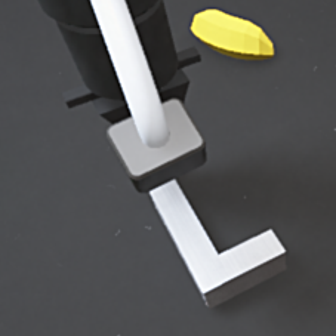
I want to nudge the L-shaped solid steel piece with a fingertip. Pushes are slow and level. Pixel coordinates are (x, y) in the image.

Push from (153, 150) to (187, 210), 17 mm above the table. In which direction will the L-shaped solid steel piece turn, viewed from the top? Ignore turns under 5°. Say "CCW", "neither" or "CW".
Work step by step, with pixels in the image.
In the image, it goes mostly down.
The center of mass is at (208, 246).
The push's line passes through the center of mass.
Pushing down, through the center of mass, slides it with almost no turn.
Answer: neither
